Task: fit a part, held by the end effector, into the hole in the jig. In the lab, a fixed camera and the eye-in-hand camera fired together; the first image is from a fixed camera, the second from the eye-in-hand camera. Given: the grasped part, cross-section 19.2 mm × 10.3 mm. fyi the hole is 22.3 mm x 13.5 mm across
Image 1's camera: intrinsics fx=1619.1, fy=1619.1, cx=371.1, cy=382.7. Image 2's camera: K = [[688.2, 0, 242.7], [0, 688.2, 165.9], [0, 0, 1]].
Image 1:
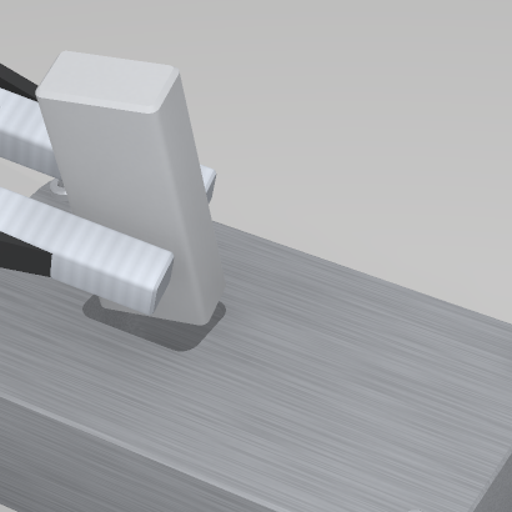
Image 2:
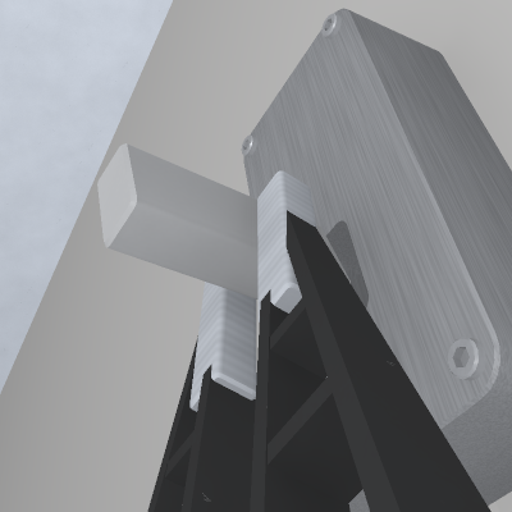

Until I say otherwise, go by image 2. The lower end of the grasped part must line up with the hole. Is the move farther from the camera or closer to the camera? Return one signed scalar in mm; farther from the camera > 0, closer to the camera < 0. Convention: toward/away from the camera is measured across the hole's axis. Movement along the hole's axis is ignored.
-1.9
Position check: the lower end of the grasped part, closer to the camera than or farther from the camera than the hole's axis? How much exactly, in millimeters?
farther, 1.9 mm
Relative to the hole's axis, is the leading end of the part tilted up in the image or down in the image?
down
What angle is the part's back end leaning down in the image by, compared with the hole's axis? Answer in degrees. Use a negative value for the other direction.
-5
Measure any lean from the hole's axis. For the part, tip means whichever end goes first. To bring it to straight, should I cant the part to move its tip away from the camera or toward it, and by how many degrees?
Tip toward the camera, 5°
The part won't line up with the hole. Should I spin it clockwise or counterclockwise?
Spin it 12° clockwise.
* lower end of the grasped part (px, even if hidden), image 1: (164, 296)
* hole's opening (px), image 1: (154, 309)
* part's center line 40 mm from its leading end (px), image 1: (115, 112)
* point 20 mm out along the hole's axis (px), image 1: (139, 214)
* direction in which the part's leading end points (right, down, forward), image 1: [0.08, 0.63, 0.77]
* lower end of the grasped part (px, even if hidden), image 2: (322, 272)
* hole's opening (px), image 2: (337, 278)
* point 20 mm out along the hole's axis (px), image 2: (249, 254)
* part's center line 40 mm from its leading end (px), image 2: (146, 204)
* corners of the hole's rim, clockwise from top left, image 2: (344, 214), (372, 304), (330, 345), (309, 255)
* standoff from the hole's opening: 2.5 mm
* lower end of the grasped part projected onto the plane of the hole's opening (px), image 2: (332, 275)
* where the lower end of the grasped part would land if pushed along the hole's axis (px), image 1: (165, 308)
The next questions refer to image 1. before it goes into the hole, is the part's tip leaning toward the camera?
no
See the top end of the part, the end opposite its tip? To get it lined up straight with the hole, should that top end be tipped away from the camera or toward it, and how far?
Away from the camera, 5 degrees.
